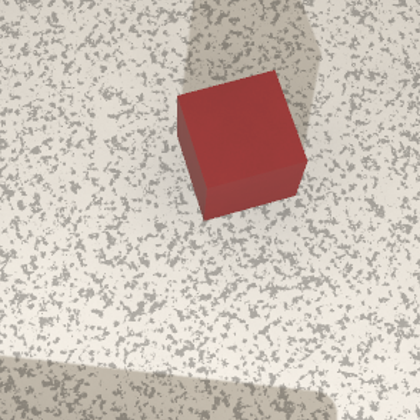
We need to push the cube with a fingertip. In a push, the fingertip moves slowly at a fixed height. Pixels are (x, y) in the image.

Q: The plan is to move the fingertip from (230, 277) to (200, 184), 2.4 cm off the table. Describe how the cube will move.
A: It slides, and turns clockwise by about 20° (seen from above).
